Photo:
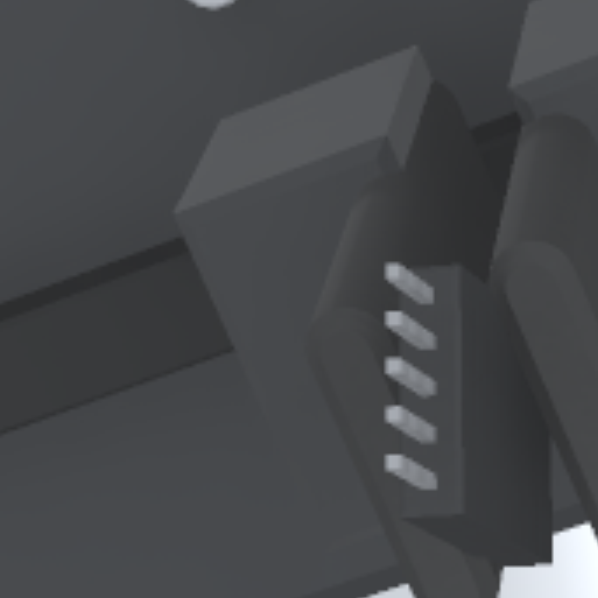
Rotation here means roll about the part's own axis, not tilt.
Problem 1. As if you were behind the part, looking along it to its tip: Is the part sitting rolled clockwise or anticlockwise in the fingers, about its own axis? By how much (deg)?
anticlockwise, 15.4°
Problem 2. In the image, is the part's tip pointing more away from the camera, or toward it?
toward
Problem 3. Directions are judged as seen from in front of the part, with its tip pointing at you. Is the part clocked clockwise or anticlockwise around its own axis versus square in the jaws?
clockwise
